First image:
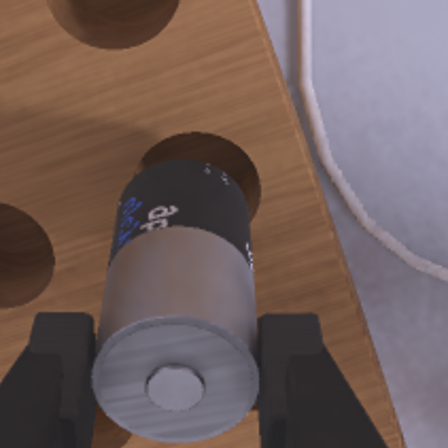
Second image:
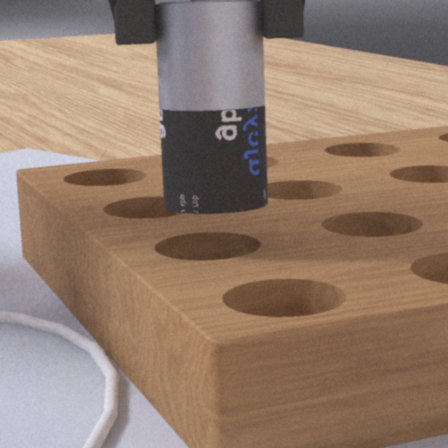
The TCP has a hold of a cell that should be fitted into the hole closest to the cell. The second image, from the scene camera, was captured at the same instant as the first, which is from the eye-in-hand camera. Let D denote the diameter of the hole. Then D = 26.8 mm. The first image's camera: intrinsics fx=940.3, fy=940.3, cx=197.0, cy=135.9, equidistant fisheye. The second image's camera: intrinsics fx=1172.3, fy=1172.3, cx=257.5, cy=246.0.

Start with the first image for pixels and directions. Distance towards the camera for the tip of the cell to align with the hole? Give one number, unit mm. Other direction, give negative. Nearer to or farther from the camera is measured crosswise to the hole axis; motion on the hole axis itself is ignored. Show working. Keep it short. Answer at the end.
The first image: tip at (182, 216), hole at (196, 192)
The second image: tip at (216, 206), hole at (207, 245)
Let g be the gap along the axis, d the offset away from the first image's camera, and s the offset to the right in the first image
s ≈ -2.4 mm
In the first image it looks 4.9 mm out along the axis: 0.43 g + 0.9 d + 0.01 s = 4.9
In the second image it looks 9.8 mm out along the axis: 0.96 g + 0.27 d + 0.01 s = 9.8
Solving: g = 10.0 mm, d = 0.7 mm
Answer: +0.7

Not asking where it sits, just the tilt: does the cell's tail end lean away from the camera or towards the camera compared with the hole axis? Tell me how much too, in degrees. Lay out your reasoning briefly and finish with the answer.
If it were straight, the cell would be seen about 27° from end-on
It's seen about 31° from end-on
Its tail end leans 31 - 27 = 4° away from the camera, so its tip points towards the camera
Answer: 4° away

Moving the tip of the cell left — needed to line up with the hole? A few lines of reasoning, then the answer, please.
Tip at (182, 216), hole at (196, 192)
Gap along the axis ≈ 10.0 mm
Pushed straight in, it lands at (184, 194)
Its miss has a component of 11.6 px left
Scale that way ≈ 4.85 px/mm
Offset = 11.6 / 4.85 = 2.4 mm
Answer: no
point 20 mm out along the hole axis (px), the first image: (194, 237)
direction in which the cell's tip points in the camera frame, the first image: [0.01, -0.44, 0.90]
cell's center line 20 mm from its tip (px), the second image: (213, 125)
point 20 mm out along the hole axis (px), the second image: (205, 167)
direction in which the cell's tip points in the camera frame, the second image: [0.03, 0.98, 0.20]
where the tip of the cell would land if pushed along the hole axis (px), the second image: (217, 244)
